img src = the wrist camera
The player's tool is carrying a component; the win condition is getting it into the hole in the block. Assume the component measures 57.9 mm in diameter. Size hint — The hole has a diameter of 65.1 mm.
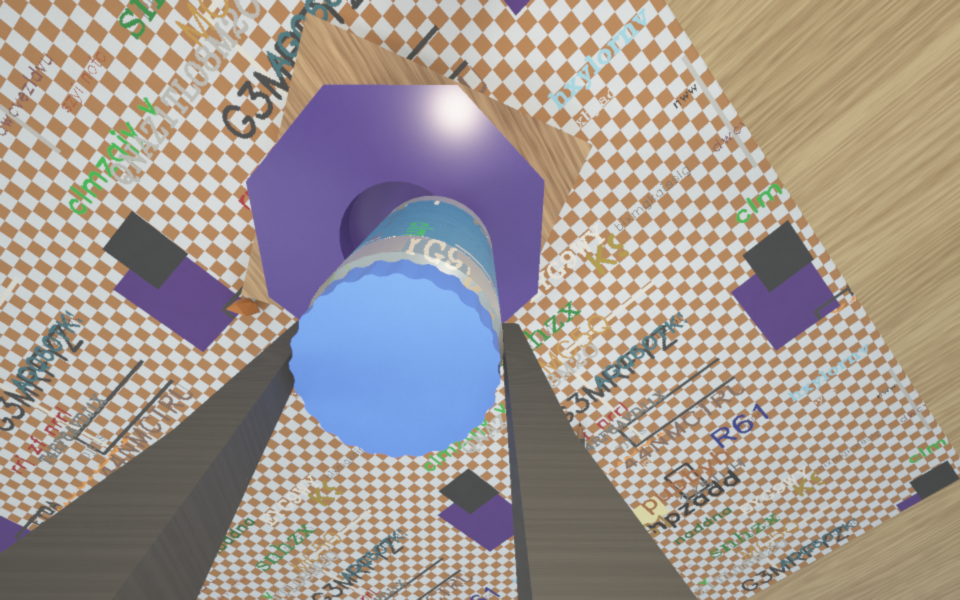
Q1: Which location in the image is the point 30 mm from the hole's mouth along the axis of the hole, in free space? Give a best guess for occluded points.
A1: (392, 258)
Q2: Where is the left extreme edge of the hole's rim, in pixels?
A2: (340, 223)
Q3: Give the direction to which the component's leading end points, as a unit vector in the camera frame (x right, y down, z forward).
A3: [-0.01, -0.37, 0.93]
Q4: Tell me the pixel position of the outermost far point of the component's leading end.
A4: (419, 301)
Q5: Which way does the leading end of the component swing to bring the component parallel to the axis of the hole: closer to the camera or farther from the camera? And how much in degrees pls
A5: closer, 1°
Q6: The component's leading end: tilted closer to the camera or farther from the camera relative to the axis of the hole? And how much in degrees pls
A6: farther, 1°
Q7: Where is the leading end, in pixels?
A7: (434, 253)
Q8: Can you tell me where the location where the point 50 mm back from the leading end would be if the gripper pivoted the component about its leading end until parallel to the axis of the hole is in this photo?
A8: (428, 291)
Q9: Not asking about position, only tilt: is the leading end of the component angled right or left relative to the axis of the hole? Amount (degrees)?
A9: right, 3°
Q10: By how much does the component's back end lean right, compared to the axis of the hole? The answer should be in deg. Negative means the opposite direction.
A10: -3
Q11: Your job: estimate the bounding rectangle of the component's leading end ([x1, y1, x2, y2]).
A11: [380, 199, 488, 303]
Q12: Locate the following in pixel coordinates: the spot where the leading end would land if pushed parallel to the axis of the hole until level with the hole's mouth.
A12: (436, 240)
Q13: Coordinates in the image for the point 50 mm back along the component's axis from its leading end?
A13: (423, 288)
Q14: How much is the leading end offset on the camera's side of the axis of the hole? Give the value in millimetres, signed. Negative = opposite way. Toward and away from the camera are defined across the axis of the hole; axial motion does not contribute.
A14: 7.0
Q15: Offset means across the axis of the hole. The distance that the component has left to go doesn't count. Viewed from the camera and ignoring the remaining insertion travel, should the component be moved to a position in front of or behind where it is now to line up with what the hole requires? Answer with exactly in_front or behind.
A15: behind
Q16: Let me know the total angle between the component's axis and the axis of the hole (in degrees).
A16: 3°
